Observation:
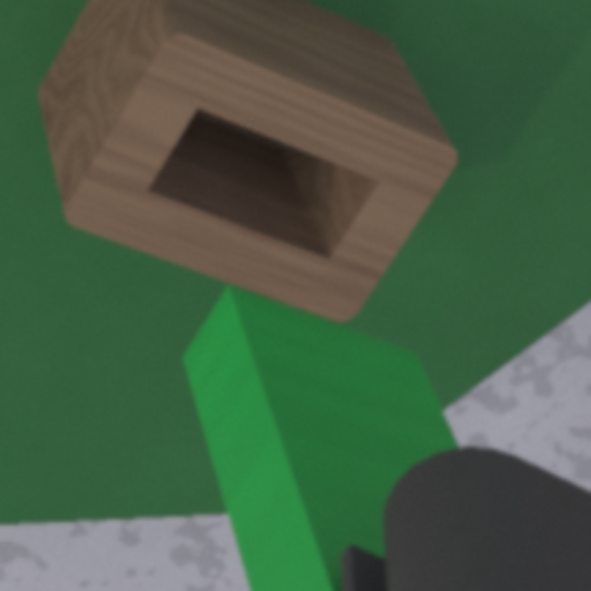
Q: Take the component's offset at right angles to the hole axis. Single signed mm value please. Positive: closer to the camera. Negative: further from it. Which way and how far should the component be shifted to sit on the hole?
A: -2.8
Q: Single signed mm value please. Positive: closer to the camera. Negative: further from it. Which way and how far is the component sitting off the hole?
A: 2.8
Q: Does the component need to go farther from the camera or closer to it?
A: Farther from the camera, by 2.8 mm.
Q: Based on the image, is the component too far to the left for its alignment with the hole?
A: Yes
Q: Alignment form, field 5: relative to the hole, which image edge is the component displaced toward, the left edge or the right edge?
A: Left edge
